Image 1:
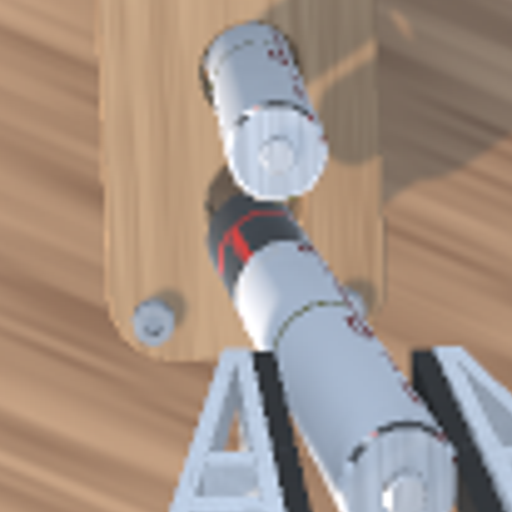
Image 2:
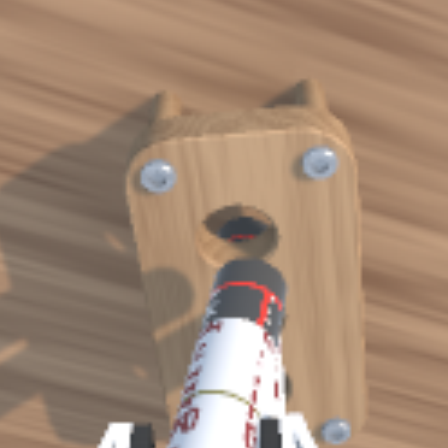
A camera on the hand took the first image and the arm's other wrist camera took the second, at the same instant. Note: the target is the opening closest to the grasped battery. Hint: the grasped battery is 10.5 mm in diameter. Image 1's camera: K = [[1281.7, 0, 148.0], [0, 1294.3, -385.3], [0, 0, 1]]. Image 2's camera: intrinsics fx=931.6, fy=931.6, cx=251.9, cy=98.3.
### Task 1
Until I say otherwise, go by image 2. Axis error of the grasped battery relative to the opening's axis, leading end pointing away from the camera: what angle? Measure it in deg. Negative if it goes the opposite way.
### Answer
0
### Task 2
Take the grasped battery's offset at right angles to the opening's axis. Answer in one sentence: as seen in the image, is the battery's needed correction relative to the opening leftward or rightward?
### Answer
Its needed correction is leftward.
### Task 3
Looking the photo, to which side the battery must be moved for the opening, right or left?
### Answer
Left
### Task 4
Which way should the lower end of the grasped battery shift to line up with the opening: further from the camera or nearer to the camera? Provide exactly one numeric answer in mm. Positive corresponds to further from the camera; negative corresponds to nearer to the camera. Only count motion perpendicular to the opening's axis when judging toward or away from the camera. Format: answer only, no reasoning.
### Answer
-0.9
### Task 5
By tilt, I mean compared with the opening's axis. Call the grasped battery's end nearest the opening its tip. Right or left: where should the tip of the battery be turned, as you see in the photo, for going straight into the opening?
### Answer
left
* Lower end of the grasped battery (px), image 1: x=250, y=234
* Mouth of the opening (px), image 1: x=256, y=205
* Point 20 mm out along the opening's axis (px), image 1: x=278, y=290
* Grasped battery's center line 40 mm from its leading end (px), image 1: x=383, y=457
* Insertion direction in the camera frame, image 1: [-0.03, 0.00, 1.00]
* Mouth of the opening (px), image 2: x=237, y=239
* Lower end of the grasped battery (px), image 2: x=251, y=284
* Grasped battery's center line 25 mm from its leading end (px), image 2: x=219, y=421
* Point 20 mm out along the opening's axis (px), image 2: x=238, y=332
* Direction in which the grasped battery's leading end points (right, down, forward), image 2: [0.15, -0.49, 0.86]
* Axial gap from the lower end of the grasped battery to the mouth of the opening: 9.4 mm
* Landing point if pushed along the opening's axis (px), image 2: x=249, y=243
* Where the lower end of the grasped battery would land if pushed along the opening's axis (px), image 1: x=241, y=198
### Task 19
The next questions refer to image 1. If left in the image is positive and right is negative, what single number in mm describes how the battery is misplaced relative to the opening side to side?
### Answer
+1.6 mm
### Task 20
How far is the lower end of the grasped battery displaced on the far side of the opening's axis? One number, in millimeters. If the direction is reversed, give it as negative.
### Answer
-1.4
